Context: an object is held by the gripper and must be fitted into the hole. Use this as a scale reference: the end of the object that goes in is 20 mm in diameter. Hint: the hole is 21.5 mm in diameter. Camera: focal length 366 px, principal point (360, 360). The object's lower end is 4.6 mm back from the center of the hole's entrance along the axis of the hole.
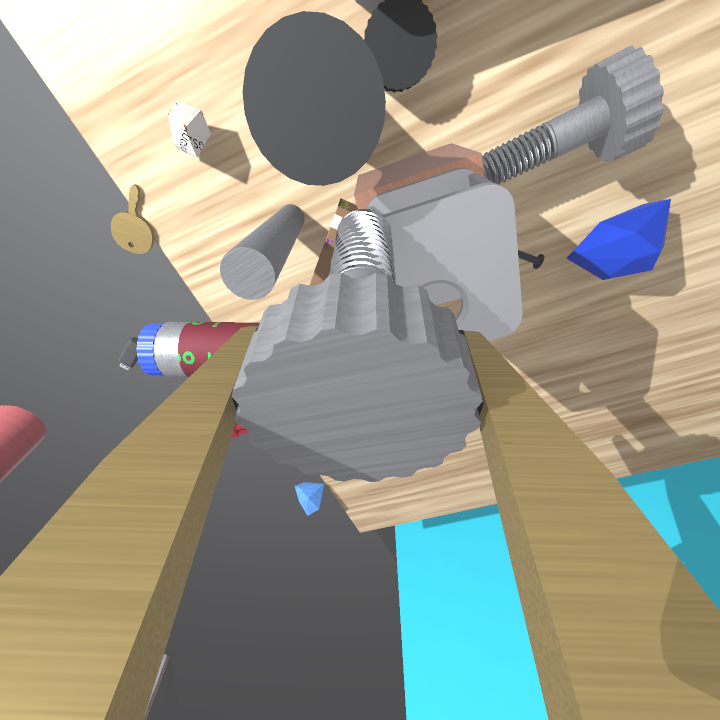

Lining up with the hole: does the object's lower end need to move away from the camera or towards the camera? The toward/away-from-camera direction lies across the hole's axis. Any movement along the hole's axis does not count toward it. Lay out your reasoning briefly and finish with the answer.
Tip at (363, 235), hole at (437, 309)
Gap along the axis ≈ 4.6 mm
Pushed straight in, it lands at (364, 231)
Its miss has a component of 92.6 px towards the camera
Scale that way ≈ 2.46 px/mm
Offset = 92.6 / 2.46 = 37.6 mm
Answer: Away

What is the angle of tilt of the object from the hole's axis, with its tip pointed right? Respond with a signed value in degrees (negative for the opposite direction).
3

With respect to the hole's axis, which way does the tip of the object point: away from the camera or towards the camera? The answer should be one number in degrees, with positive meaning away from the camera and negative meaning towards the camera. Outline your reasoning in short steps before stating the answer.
If it were straight, the object would be seen about 15° from end-on
It's seen about 25° from end-on
Its back end leans 25 - 15 = 10° away from the camera, so its tip points towards the camera
Answer: -10
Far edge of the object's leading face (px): (370, 257)
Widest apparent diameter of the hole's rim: 54 px
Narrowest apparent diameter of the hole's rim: 46 px
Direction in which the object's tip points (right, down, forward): [0.03, -0.70, 0.72]
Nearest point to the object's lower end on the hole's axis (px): (439, 314)
